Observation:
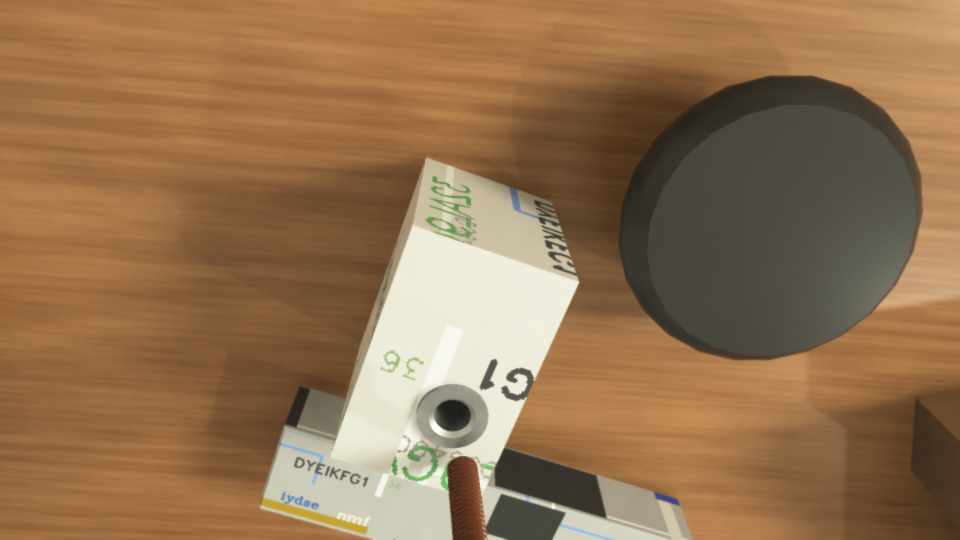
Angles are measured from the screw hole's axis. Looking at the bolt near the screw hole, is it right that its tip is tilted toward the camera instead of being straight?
Yes
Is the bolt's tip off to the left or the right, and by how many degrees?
The left, 5°
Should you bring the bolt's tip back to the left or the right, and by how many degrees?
The right, 5°
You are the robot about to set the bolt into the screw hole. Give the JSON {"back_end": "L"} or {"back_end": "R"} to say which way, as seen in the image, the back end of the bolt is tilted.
{"back_end": "R"}
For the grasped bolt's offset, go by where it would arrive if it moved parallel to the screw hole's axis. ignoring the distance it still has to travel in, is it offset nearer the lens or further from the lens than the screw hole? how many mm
further from the lens, 8.9 mm
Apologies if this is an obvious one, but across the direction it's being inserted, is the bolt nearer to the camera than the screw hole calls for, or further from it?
further
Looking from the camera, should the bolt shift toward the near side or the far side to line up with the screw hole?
Near side
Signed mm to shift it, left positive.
2.0 mm
